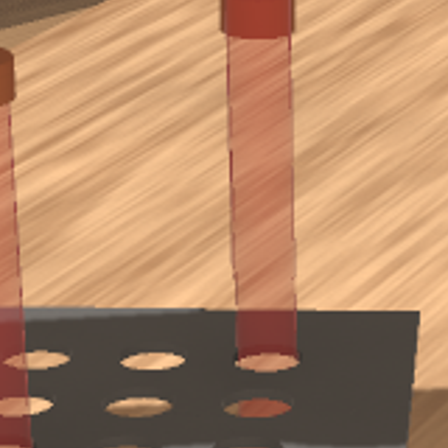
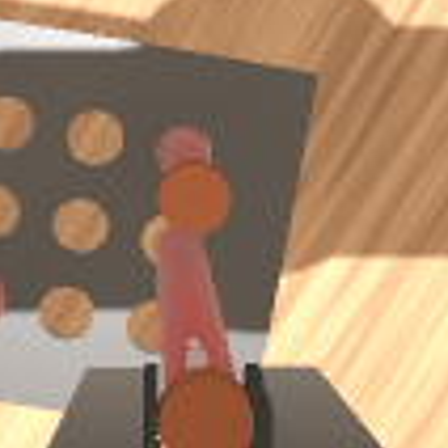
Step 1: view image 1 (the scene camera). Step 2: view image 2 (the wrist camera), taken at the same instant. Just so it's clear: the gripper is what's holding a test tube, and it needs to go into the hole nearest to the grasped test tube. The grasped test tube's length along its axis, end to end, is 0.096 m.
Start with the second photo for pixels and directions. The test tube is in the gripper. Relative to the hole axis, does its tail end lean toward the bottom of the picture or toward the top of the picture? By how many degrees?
0 degrees
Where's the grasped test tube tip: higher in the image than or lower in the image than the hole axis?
Higher
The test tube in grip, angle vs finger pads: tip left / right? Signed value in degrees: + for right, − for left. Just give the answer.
-1
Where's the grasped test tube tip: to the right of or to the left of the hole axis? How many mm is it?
Right, 1 mm
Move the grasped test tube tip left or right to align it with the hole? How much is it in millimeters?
Left, 1 mm
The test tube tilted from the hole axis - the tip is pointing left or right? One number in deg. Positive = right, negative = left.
0
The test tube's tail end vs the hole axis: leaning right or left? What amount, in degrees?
0 degrees
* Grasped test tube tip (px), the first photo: (263, 280)
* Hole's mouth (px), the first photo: (257, 402)
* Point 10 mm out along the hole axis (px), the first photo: (255, 335)
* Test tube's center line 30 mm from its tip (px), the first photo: (259, 67)
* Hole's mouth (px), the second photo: (169, 241)
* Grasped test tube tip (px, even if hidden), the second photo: (179, 248)
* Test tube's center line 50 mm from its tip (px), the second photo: (190, 320)
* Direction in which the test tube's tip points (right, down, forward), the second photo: [0.00, -0.28, 0.96]
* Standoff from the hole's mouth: 17 mm
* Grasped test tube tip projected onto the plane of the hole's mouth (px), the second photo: (177, 230)
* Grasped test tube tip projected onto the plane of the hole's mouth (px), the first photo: (267, 396)
